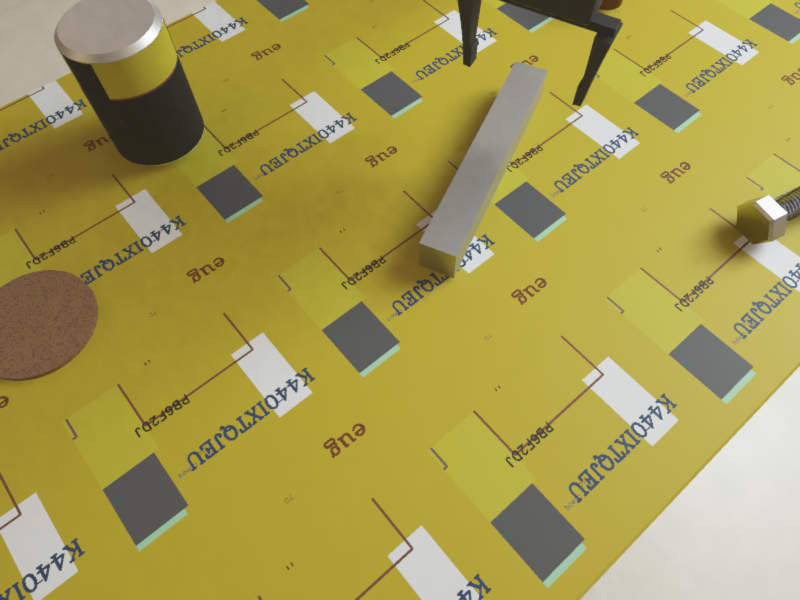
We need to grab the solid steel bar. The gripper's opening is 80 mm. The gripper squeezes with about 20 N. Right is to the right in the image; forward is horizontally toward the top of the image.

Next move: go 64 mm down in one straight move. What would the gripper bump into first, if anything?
Nothing
